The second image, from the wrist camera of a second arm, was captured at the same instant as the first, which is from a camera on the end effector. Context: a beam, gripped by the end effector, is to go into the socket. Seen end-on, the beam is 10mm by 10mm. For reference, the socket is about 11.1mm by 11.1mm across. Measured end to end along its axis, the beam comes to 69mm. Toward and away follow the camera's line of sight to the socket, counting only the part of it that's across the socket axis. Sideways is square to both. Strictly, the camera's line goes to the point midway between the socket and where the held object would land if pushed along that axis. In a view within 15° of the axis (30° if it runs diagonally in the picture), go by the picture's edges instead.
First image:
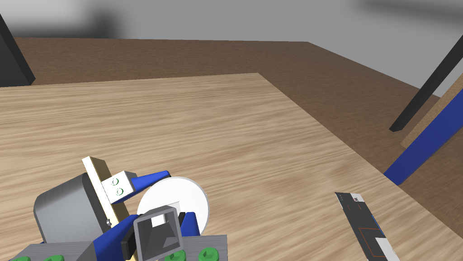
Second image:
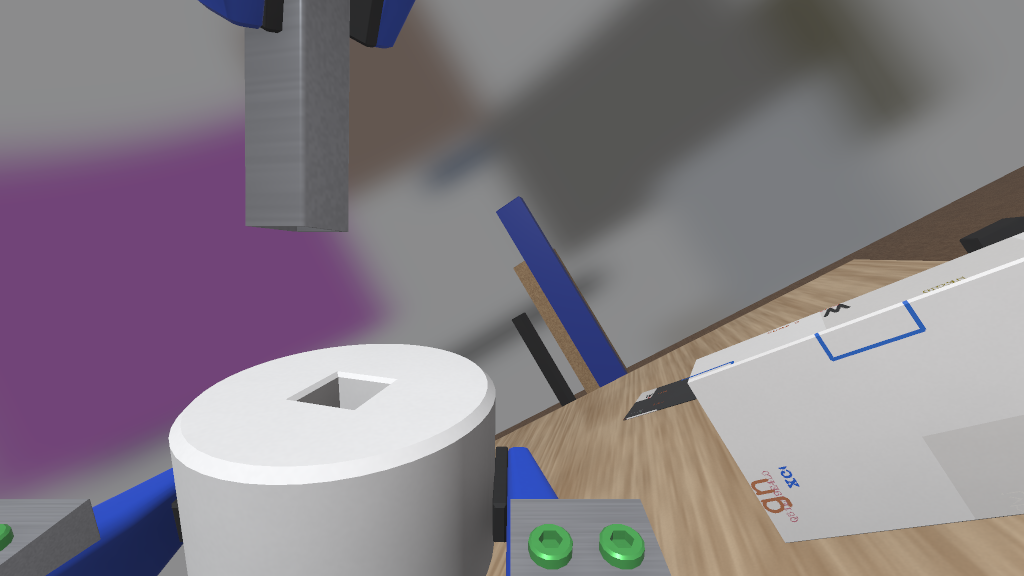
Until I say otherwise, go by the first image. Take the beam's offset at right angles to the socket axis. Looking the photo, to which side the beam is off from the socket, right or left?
Left

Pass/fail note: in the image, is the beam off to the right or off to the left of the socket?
Off to the left

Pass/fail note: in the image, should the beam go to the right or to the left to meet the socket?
To the right

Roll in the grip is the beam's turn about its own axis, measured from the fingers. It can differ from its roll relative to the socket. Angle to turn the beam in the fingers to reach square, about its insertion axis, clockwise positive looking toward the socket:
+15°

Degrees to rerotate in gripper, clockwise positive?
+15°

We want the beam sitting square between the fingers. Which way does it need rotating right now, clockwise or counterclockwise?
It needs rotating clockwise, by 15°.

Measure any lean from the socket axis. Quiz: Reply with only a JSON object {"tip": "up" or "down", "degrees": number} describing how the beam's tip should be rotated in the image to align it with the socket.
{"tip": "up", "degrees": 3}

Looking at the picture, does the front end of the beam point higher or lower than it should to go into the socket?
lower

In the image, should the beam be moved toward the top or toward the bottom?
Bottom

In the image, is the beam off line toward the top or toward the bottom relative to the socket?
Toward the top

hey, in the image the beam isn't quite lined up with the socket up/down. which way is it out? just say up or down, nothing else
up

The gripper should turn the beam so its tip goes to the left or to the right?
So the tip goes to the right.

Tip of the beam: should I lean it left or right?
Right.
